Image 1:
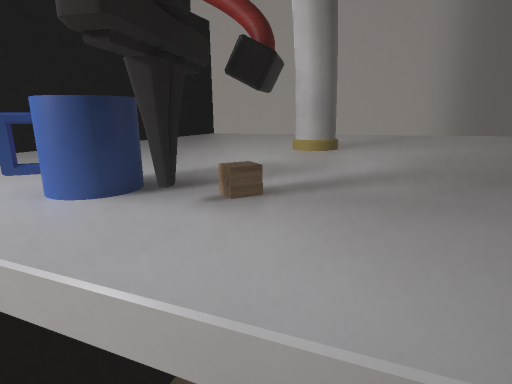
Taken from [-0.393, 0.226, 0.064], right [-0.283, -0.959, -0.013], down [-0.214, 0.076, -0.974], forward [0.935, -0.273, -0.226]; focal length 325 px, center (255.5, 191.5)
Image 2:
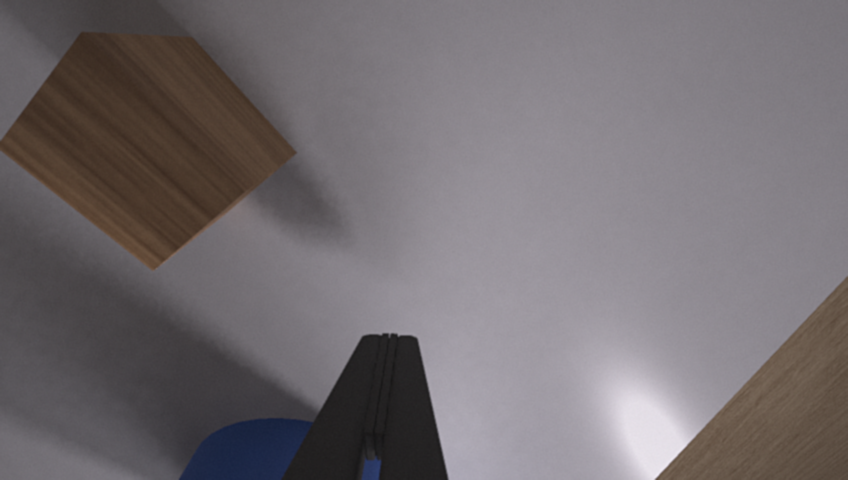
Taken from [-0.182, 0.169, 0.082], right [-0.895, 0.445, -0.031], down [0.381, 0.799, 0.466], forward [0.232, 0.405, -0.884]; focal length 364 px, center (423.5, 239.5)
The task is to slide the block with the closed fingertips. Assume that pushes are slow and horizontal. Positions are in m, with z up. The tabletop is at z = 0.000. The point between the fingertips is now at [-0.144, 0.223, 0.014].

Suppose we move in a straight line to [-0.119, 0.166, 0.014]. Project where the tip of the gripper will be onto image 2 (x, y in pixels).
[145, 187]

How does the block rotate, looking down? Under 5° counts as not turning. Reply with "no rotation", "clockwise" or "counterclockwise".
clockwise
